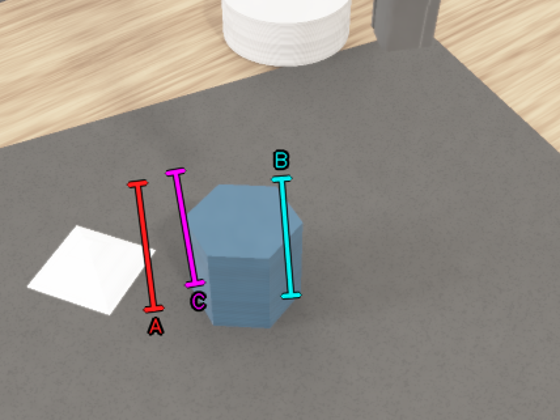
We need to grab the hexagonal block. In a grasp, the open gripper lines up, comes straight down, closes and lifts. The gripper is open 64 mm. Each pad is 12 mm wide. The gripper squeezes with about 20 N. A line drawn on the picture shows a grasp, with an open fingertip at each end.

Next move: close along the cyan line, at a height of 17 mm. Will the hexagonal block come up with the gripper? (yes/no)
no
